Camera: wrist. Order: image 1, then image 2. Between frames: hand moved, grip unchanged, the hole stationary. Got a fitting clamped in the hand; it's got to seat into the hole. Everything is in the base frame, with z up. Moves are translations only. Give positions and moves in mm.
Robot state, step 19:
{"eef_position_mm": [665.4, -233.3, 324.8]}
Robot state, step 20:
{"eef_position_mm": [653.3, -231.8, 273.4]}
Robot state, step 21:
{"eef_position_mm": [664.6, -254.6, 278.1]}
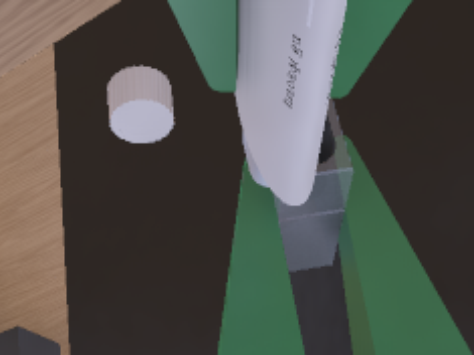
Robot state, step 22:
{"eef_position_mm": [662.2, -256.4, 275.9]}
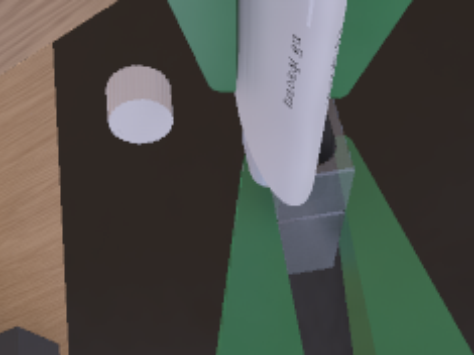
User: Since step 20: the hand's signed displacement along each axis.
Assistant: [8.9, -24.6, 2.5]
